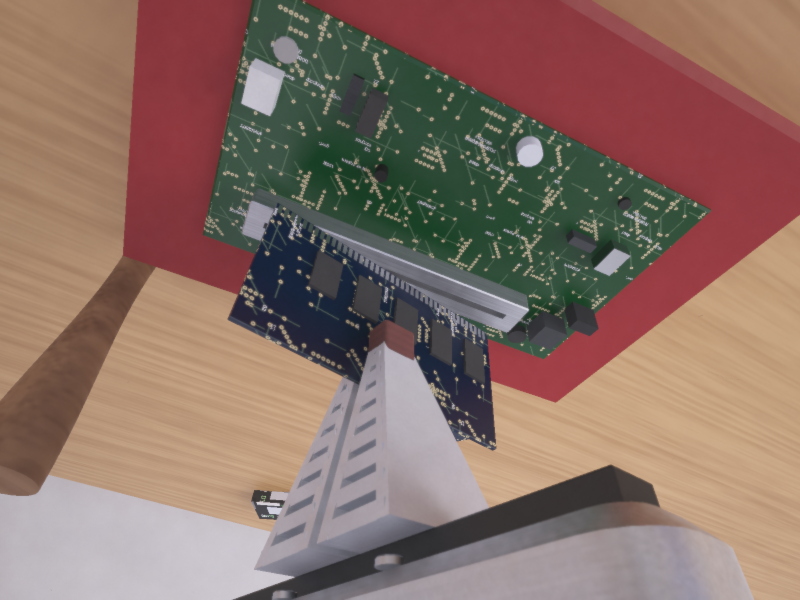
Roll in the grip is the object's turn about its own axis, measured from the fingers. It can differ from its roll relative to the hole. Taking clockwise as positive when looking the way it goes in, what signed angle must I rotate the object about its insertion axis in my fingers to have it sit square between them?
2.1°
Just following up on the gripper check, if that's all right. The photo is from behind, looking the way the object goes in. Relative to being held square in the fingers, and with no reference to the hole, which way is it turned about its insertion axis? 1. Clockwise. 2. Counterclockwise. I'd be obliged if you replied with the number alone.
2
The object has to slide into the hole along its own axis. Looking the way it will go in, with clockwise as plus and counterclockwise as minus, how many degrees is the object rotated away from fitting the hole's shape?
+13.7°
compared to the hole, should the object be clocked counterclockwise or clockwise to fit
counterclockwise
